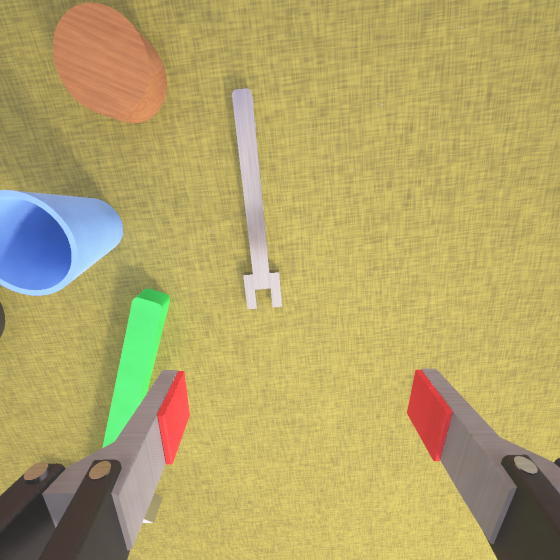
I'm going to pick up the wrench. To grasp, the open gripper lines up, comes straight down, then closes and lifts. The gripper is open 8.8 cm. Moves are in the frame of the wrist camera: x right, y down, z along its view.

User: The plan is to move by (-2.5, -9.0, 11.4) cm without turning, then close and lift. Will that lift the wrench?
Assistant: Yes

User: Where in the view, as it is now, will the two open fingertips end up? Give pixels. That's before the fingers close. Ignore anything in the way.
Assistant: (203, 221) and (314, 222)
